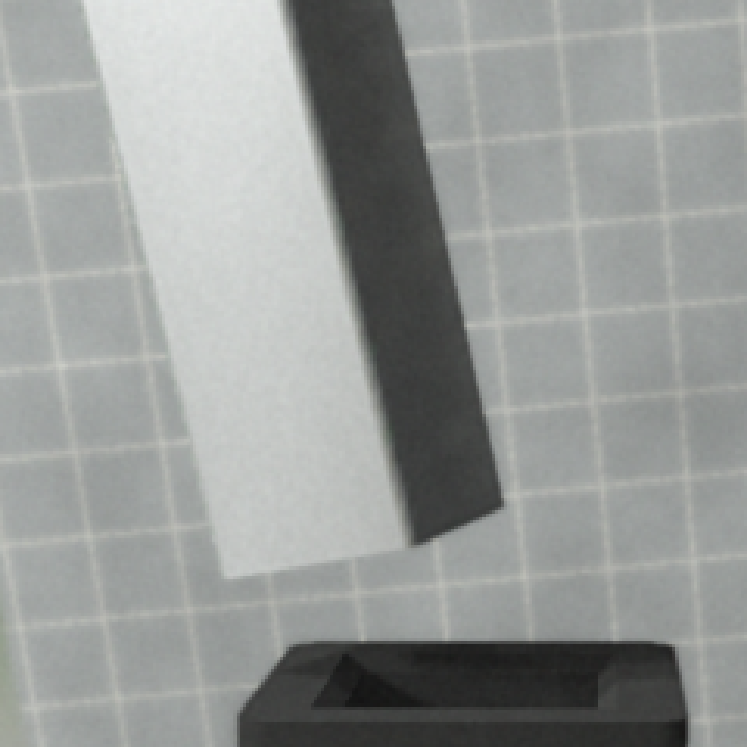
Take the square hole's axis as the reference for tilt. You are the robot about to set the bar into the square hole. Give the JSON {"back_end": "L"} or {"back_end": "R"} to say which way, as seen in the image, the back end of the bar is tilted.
{"back_end": "L"}
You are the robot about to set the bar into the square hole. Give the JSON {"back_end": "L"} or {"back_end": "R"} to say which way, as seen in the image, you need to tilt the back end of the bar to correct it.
{"back_end": "R"}
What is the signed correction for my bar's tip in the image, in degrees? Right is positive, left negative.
-12°
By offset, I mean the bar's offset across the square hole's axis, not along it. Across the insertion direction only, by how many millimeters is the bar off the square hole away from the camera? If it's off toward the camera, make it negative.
+6 mm
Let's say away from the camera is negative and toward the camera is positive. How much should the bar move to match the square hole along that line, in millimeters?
+6 mm
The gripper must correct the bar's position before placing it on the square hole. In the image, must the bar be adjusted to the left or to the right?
To the right
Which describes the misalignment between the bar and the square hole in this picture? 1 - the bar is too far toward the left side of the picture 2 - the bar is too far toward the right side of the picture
1
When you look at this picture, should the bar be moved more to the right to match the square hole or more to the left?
right
